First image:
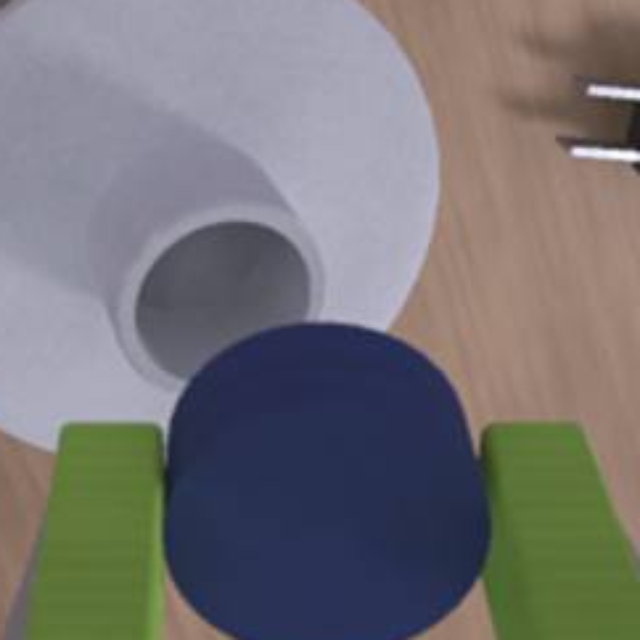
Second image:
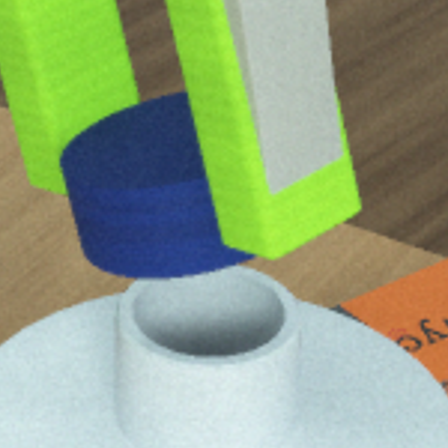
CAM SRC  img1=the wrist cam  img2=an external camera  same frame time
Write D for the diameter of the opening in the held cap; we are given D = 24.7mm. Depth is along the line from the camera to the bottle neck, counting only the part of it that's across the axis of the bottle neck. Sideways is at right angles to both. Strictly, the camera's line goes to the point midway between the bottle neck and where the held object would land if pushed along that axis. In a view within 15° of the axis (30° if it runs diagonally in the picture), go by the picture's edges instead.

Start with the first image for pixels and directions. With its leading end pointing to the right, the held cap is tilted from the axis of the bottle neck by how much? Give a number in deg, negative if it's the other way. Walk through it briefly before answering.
Leading end at (316, 444)
10 mm back along its center line: (324, 523)
If it were straight, that would be at (355, 513)
The difference has a component of 31.7 px to the left
At about 11.55 px/mm, that's 31.7 / 11.55 = 2.7 mm
Its back end leans asin(2.7 / 10) = 16° that way, so its leading end points to the right
Final answer: +16
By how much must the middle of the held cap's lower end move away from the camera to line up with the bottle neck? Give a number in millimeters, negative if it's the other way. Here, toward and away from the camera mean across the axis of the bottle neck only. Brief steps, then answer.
The first image: leading end at (316, 444), bottle neck at (224, 303)
The second image: leading end at (198, 224), bottle neck at (208, 311)
Let g be the gap along the axis, d the offset away from the first image's camera, and s the offset to the right in the first image
s ≈ 1.3 mm
In the first image it looks 15.6 mm out along the axis: 0.56 g + 0.83 d - 0.01 s = 15.6
In the second image it looks 10.4 mm out along the axis: 0.81 g - 0.54 d - 0.23 s = 10.4
Solving: g = 17.8 mm, d = 6.8 mm
Final answer: -6.8
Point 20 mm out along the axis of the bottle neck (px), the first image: (284, 415)
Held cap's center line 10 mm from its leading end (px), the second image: (180, 149)
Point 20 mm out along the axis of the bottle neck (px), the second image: (212, 177)
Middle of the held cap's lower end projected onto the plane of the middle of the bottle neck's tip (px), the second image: (195, 343)
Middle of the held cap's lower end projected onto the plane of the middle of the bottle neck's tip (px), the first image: (261, 345)
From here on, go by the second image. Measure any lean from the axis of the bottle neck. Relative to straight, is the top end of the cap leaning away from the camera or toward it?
It leans 9 degrees away from the camera.
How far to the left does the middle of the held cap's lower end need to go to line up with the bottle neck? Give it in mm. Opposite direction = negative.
-1.5
